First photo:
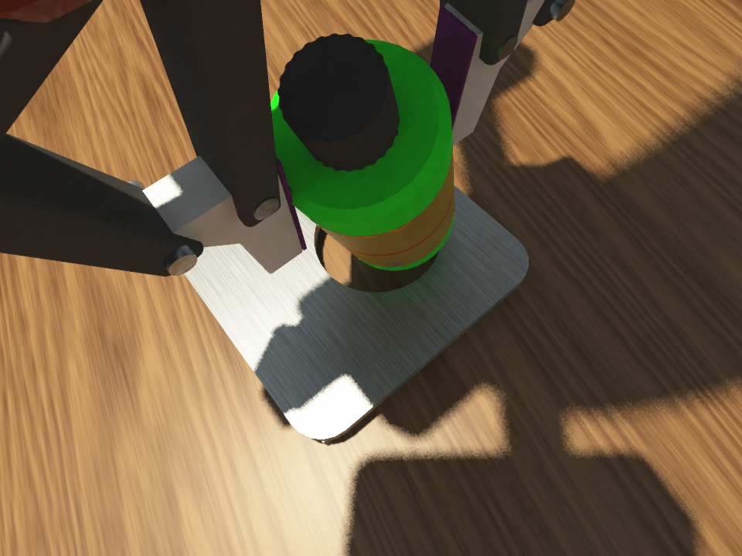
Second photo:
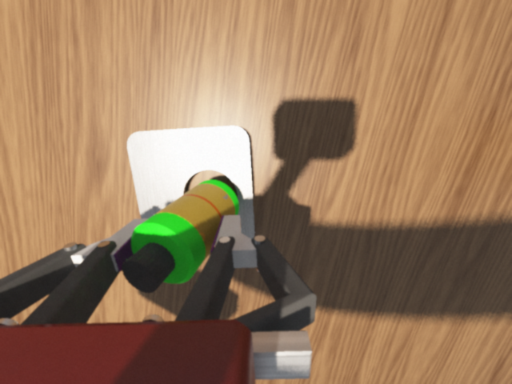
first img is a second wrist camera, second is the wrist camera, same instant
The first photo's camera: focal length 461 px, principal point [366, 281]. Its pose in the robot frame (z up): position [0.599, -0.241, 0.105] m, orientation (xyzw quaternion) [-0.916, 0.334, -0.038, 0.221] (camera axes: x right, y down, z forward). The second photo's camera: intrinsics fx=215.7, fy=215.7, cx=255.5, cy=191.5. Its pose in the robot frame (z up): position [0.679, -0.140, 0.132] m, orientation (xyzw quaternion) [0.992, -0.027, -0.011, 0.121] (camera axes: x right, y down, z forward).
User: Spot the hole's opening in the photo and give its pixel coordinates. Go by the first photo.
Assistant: [377, 234]
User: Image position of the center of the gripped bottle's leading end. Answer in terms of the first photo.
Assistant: [396, 214]
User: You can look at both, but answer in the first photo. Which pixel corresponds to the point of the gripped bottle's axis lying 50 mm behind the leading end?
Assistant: [360, 144]
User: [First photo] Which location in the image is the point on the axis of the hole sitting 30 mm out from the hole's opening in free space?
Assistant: [370, 172]
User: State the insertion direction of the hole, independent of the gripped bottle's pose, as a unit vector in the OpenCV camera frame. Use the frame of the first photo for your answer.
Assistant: [0.08, 0.43, 0.90]
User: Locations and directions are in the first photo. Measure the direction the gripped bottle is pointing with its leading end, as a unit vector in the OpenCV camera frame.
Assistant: [0.20, 0.13, 0.97]
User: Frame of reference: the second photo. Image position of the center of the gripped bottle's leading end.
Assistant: [216, 202]
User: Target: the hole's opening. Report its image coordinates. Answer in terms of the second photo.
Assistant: [210, 196]
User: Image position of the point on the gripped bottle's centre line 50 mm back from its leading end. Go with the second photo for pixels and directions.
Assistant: [171, 246]
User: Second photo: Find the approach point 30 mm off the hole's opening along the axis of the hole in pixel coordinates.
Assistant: [199, 210]
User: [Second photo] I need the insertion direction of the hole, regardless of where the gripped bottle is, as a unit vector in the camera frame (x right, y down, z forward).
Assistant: [0.01, -0.24, 0.97]
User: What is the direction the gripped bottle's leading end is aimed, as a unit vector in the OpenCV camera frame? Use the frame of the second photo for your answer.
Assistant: [0.29, -0.39, 0.87]
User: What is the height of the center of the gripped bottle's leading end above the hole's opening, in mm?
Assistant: 7.3 mm
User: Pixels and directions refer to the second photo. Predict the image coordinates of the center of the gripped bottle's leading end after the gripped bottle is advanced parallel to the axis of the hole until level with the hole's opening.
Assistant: [218, 199]
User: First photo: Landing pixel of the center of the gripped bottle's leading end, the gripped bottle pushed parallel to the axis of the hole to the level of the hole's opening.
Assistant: [396, 227]
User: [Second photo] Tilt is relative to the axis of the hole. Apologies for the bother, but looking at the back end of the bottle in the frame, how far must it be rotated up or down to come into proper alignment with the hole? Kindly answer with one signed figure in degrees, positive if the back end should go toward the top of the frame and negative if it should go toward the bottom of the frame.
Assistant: +10°
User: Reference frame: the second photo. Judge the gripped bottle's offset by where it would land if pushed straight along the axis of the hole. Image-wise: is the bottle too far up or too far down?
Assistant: Too far down
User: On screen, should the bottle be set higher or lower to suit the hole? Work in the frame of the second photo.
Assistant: higher
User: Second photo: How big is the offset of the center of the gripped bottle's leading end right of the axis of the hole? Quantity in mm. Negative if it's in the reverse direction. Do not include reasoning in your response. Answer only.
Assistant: 6.1
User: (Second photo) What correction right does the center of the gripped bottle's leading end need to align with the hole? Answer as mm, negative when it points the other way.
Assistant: -6.1
